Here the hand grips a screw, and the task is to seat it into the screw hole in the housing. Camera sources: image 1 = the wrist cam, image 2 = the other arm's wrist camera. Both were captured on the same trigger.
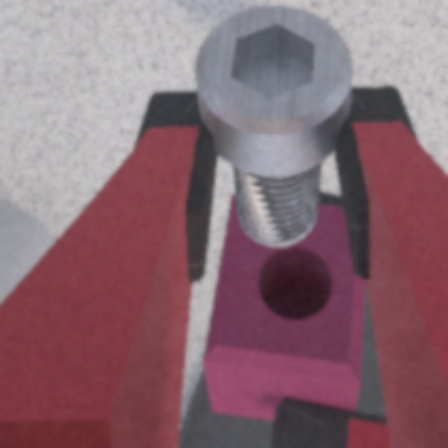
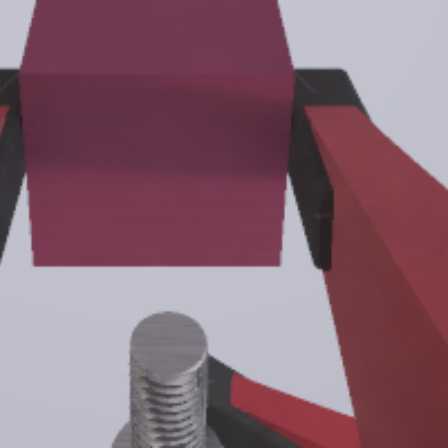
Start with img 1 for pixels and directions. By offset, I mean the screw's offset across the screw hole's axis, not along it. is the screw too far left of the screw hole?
yes
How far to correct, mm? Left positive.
-3 mm
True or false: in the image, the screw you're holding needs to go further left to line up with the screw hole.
False
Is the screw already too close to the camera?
Yes
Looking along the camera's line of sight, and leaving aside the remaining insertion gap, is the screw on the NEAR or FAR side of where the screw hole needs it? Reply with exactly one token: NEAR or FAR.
NEAR
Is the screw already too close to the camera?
Yes
